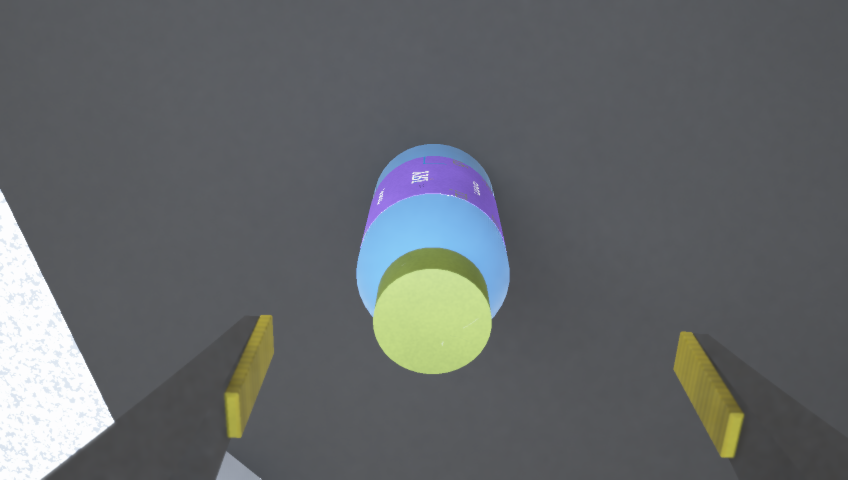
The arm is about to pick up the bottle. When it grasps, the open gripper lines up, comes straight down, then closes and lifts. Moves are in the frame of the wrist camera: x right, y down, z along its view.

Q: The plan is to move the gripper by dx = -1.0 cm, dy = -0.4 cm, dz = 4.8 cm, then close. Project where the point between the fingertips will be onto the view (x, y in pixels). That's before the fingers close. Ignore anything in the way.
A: (420, 298)

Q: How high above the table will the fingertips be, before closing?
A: 7.4 cm

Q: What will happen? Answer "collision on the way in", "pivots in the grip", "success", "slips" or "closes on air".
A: success

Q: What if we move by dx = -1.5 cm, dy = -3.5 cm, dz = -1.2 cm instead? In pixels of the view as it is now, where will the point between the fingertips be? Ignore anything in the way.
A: (392, 146)

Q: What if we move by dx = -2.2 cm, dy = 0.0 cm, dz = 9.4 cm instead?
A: (383, 300)

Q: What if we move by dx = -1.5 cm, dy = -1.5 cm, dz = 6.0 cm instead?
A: (401, 253)

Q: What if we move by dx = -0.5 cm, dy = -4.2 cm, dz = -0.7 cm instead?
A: (449, 107)
